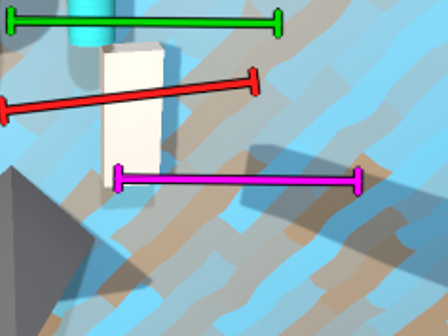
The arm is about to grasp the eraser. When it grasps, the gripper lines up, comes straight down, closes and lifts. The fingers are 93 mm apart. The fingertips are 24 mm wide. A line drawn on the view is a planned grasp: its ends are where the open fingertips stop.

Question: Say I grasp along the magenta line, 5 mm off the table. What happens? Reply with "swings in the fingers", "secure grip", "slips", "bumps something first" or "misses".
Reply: bumps something first
